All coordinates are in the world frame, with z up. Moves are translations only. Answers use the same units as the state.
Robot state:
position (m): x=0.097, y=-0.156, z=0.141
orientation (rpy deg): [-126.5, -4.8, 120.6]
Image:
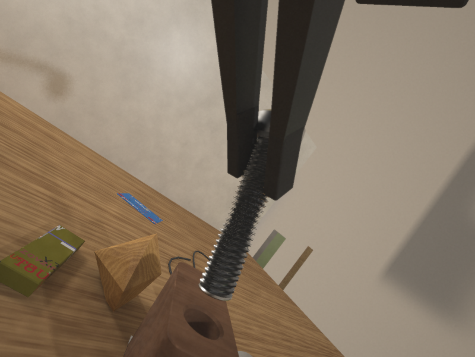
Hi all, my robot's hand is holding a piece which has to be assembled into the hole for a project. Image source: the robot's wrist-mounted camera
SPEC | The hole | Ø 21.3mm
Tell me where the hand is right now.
x=0.097, y=-0.156, z=0.141
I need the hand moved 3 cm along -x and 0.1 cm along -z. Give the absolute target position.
x=0.067, y=-0.156, z=0.140
